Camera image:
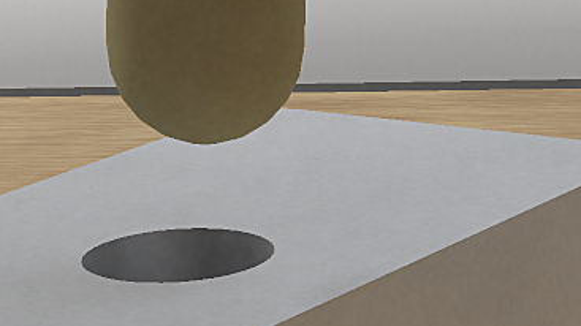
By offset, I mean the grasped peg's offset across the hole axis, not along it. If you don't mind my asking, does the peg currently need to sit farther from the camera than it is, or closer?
farther

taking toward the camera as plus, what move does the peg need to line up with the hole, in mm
-3.8 mm

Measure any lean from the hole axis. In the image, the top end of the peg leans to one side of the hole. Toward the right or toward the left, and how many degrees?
Toward the right, 4°

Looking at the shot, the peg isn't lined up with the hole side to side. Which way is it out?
Right
